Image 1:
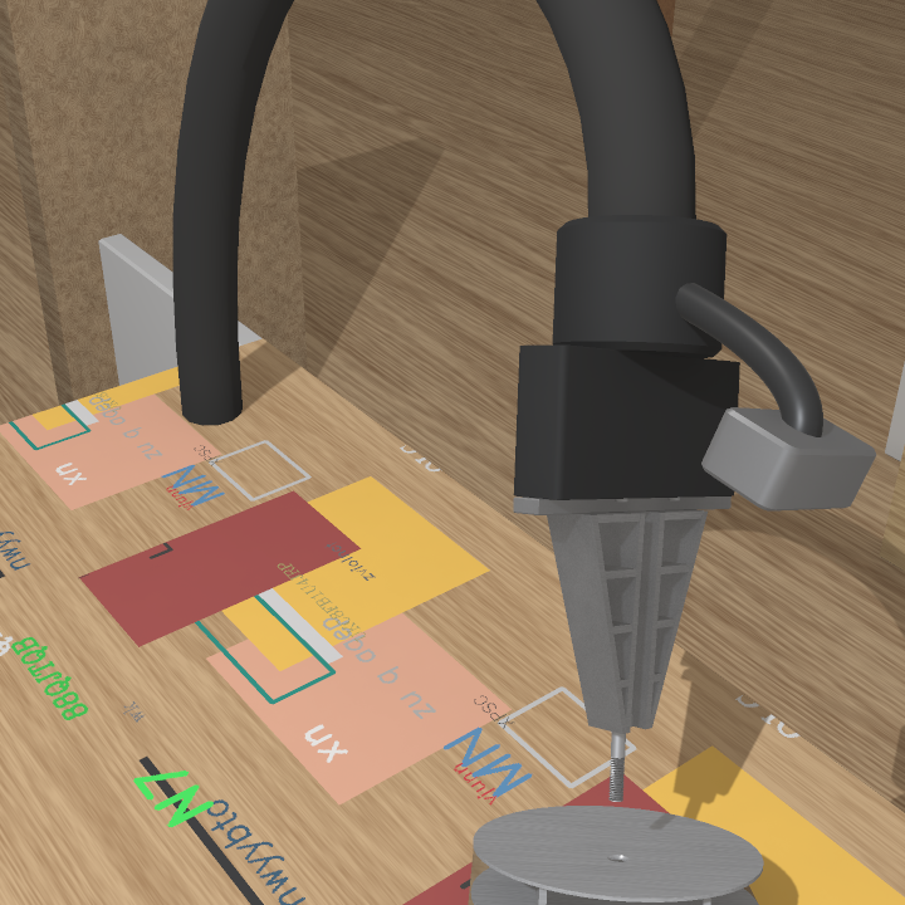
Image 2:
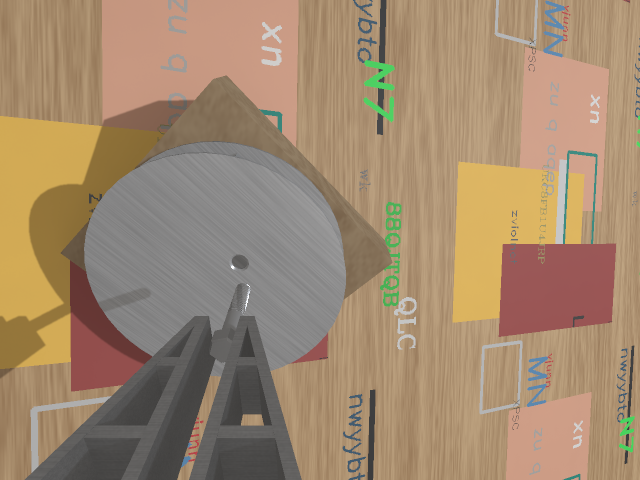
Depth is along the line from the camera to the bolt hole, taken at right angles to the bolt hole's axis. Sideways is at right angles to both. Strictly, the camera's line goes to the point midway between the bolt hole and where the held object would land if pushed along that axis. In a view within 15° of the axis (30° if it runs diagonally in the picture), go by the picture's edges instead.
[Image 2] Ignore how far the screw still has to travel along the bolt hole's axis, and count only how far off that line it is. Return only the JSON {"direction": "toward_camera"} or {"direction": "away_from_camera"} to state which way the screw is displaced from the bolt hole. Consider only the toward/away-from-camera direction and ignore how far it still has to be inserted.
{"direction": "toward_camera"}

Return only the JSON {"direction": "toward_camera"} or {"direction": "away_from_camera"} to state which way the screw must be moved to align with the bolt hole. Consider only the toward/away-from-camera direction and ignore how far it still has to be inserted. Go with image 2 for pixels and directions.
{"direction": "away_from_camera"}

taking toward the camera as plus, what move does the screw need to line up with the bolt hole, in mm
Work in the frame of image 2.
-5.2 mm

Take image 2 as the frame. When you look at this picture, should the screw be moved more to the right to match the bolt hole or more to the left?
left

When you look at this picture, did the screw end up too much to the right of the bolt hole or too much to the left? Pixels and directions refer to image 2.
right
